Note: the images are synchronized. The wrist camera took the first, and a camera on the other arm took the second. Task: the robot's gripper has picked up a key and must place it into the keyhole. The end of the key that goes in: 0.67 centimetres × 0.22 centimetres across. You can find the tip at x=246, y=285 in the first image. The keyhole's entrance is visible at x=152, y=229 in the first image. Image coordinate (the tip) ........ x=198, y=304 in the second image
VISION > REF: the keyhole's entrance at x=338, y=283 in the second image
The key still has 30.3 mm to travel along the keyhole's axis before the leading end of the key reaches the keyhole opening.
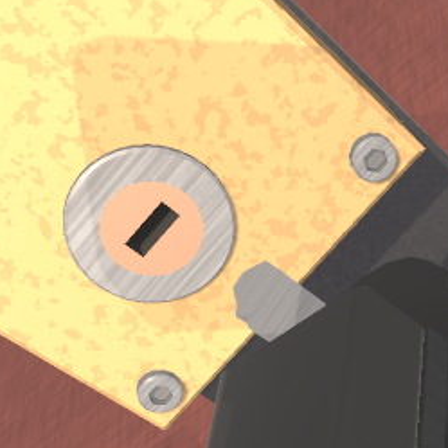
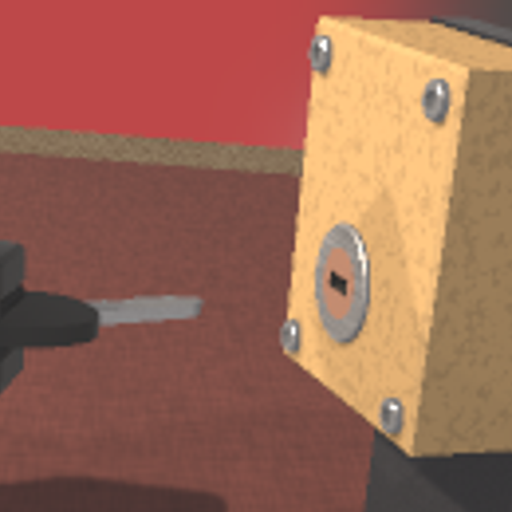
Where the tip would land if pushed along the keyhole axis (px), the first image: x=202, y=179
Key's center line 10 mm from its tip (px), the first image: x=278, y=311
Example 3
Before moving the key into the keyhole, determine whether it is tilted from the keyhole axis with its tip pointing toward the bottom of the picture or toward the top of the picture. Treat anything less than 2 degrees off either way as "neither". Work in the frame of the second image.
Up
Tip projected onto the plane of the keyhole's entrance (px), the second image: x=359, y=301
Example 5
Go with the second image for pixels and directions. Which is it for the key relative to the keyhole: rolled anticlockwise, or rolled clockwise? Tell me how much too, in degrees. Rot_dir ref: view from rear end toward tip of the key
Anticlockwise, 2.4 degrees
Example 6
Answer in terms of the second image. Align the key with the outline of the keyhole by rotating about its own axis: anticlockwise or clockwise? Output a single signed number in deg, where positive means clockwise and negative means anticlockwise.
2.4
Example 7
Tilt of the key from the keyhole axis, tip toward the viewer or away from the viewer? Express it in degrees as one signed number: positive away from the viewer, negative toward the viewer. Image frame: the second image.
12.7
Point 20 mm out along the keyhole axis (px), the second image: x=235, y=285
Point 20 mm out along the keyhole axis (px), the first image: x=172, y=300
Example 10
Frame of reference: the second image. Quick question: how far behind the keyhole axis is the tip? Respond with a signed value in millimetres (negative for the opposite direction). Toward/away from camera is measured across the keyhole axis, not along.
-8.6
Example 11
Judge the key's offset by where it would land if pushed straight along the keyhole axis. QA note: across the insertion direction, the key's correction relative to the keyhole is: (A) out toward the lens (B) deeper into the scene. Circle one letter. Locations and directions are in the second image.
B
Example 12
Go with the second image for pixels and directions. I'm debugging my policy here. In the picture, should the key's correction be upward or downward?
Upward
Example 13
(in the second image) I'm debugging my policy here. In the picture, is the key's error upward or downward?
Downward
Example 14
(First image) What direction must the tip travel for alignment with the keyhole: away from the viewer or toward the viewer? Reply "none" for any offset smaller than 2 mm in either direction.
Away
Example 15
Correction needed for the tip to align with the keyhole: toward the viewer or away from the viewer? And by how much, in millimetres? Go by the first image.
Away, 4.5 mm
